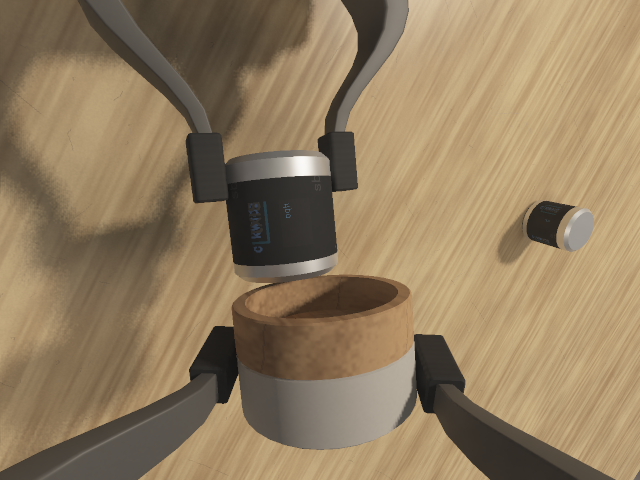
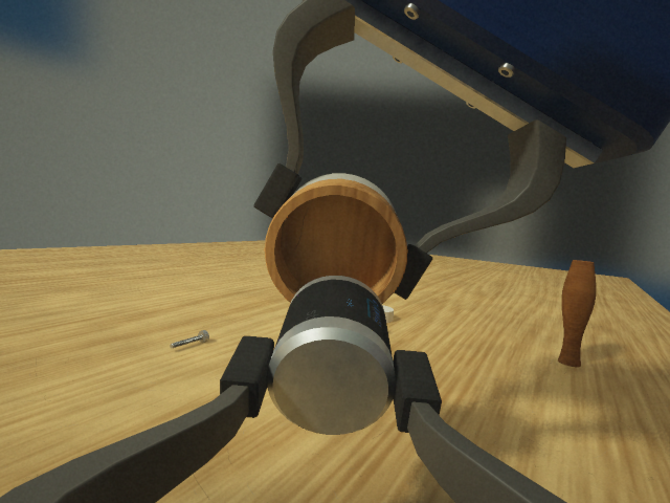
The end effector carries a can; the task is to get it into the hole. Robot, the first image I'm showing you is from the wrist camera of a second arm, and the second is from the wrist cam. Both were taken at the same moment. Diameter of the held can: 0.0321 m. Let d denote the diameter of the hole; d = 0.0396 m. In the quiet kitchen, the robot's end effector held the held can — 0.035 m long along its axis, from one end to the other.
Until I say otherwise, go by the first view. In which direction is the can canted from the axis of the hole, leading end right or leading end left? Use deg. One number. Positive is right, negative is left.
1
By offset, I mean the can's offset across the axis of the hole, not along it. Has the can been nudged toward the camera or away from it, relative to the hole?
Away from it
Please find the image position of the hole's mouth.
[321, 293]
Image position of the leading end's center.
[287, 271]
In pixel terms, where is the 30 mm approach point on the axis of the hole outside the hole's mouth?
[312, 178]
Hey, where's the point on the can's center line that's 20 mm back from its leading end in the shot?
[281, 208]
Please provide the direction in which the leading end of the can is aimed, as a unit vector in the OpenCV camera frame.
[0.09, 0.99, 0.11]
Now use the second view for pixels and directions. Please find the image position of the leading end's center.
[336, 317]
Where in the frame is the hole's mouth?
[335, 256]
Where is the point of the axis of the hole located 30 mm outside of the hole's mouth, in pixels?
[327, 297]
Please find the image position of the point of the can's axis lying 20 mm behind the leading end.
[333, 352]
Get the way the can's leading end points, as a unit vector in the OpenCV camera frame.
[0.05, -0.33, 0.94]
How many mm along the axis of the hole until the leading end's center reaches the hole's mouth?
3.0 mm
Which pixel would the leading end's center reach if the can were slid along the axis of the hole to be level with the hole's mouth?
[337, 313]
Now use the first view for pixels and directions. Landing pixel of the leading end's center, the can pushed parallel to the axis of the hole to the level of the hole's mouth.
[288, 281]
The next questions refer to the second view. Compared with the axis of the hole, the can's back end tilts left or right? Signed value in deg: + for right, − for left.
1
